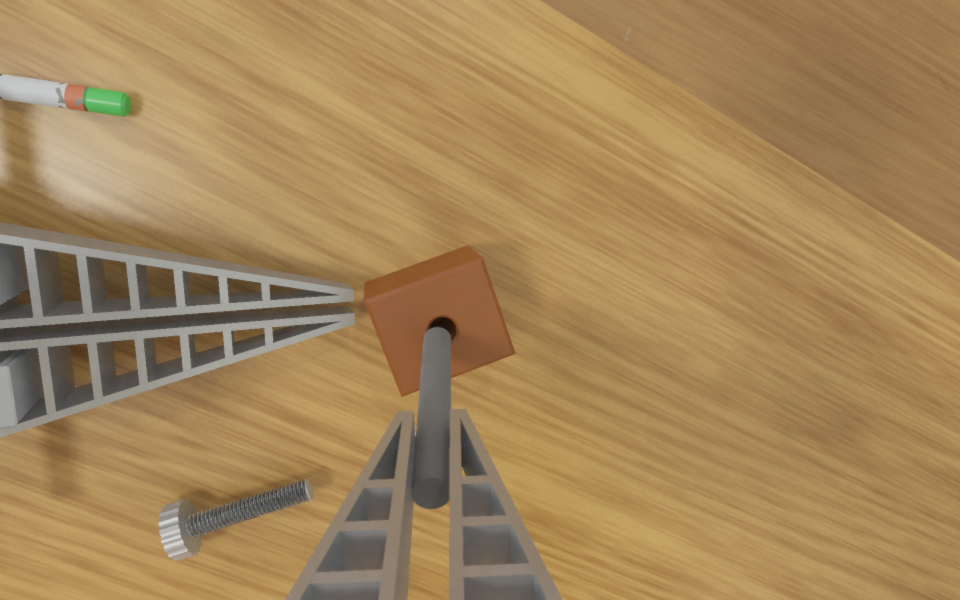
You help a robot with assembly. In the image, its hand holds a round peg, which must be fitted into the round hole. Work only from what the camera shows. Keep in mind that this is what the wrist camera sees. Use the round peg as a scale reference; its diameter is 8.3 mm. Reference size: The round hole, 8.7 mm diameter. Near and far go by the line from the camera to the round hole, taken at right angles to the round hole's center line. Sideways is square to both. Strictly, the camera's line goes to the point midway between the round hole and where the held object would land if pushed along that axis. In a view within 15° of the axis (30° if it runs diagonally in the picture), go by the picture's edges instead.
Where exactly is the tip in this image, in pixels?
(437, 339)
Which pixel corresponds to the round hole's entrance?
(442, 331)
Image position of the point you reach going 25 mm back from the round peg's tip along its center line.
(435, 382)
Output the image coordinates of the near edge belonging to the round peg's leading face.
(432, 328)
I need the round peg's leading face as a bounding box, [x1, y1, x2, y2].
[423, 327, 451, 351]
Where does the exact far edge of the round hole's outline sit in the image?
(448, 343)
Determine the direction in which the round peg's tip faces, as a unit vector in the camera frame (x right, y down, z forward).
[-0.04, -0.41, 0.91]
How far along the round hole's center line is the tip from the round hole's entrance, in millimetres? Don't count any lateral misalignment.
Can't tell exactly from nearly end-on: roughly 0 to 17 mm. A look from the side would settle it.
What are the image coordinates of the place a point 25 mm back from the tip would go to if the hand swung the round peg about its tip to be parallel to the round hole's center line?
(446, 362)
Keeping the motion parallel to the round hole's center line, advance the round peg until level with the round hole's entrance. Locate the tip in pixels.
(436, 338)
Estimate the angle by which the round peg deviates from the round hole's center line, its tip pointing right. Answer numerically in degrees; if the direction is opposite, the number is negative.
11
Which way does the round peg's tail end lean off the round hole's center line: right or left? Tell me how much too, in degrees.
left, 11°
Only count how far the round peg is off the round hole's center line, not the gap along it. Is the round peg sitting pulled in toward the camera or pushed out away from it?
Pushed out away from the camera, 1.4 mm.
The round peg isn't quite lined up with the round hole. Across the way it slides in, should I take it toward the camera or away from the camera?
toward
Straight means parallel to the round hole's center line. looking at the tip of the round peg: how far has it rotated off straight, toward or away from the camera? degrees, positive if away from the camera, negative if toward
-10°
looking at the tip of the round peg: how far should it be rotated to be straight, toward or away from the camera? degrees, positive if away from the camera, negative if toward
+10°
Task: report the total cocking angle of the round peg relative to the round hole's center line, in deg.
15°
